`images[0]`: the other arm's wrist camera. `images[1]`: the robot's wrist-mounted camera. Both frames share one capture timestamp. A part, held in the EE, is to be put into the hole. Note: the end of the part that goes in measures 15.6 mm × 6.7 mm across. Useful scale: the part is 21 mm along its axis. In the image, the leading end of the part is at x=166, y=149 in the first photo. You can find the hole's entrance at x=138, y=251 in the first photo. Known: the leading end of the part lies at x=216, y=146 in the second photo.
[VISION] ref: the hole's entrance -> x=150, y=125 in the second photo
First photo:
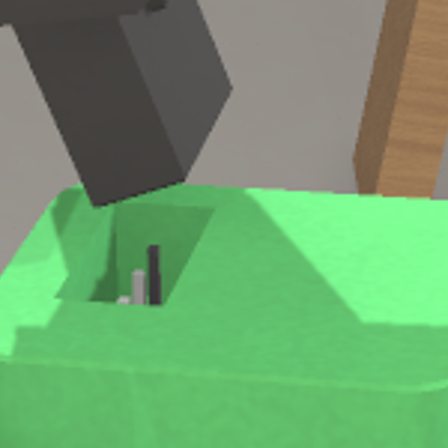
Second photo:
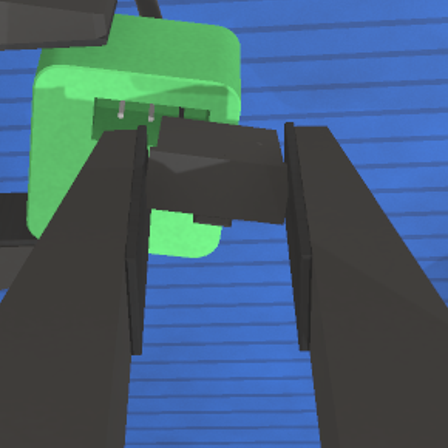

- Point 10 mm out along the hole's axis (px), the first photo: x=132, y=103
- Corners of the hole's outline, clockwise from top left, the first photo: x=114, y=201, x=216, y=208, x=163, y=306, x=53, y=298
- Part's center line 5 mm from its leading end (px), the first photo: x=138, y=82
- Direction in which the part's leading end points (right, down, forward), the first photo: [0.37, 0.83, 0.42]
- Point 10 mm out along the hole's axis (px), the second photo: x=146, y=167
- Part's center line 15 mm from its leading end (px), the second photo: x=216, y=174
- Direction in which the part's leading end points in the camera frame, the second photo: [-0.01, -0.25, 0.97]
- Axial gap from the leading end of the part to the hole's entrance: 0.0035 m
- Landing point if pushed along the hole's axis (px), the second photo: x=216, y=131
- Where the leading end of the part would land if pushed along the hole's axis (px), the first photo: x=168, y=197

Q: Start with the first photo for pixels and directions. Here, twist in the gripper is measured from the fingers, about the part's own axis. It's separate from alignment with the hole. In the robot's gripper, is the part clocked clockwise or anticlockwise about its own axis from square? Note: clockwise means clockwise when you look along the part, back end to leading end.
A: Clockwise

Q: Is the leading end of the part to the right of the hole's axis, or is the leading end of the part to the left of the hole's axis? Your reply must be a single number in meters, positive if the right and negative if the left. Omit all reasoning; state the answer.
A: 0.0021

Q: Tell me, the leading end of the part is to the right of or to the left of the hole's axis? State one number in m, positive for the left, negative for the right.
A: -0.0021

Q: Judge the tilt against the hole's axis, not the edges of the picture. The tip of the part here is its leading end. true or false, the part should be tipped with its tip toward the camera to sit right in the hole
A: false

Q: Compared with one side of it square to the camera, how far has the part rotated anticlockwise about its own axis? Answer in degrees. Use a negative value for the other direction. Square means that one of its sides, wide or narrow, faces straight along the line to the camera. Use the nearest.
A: -21

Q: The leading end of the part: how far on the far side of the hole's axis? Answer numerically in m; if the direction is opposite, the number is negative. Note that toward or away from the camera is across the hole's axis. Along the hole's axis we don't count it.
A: 0.0089

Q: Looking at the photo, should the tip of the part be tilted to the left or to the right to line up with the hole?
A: To the left.

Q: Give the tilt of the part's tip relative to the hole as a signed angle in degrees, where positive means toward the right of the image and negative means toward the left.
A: +21°
